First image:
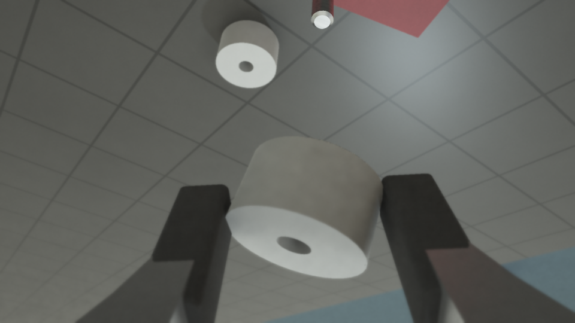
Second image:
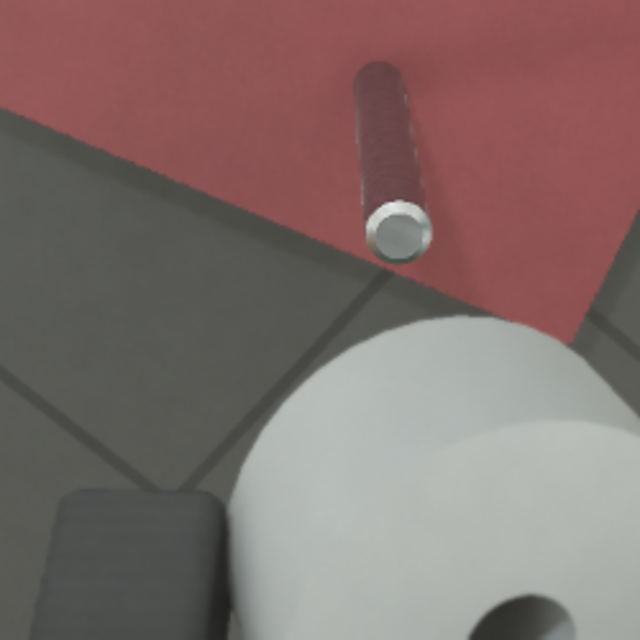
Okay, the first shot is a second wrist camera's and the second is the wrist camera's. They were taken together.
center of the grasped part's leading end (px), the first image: (316, 178)
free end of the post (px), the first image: (322, 22)
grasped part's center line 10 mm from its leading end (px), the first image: (302, 219)
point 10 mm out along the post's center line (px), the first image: (321, 46)
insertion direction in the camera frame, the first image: [0.07, -0.83, 0.56]
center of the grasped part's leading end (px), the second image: (436, 518)
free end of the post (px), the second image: (399, 236)
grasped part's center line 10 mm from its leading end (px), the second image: (486, 598)
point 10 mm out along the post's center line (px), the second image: (404, 275)
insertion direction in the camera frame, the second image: [-0.10, -0.19, 0.98]
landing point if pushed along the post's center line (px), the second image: (398, 242)
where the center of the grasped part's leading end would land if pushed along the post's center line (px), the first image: (322, 20)
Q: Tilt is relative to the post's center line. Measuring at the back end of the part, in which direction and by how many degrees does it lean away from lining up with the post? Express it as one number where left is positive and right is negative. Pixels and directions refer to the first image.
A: +14.1°
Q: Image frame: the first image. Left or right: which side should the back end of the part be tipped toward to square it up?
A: Right
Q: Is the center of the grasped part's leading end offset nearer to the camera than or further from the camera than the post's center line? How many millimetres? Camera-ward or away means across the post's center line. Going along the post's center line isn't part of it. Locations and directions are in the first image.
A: 0.6 mm nearer
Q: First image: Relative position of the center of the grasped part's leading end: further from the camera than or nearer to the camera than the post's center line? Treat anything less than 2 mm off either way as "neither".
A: neither
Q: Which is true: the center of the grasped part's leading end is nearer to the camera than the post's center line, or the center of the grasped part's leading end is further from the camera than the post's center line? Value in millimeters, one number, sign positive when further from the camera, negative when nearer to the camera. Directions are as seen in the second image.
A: 0.6
